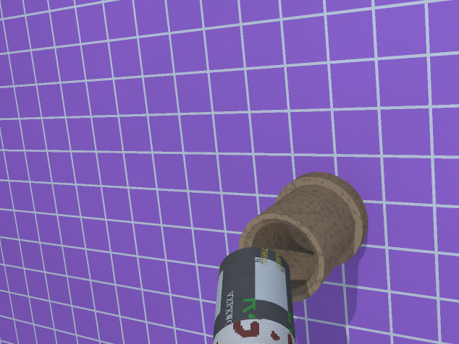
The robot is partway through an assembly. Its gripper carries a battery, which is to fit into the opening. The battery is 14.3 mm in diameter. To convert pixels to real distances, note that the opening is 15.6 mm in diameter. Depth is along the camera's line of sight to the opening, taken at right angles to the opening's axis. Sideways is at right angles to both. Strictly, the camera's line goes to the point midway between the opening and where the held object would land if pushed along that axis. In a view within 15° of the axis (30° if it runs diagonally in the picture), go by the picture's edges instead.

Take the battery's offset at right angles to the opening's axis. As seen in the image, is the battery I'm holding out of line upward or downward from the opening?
upward
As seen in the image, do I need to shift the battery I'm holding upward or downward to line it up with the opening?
downward
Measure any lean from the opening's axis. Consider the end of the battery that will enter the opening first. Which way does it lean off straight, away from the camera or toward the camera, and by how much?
Away from the camera, 3°
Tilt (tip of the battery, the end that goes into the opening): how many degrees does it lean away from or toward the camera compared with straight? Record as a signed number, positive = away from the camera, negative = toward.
3°
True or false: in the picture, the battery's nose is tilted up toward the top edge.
True
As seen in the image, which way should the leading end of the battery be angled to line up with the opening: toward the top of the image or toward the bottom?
bottom
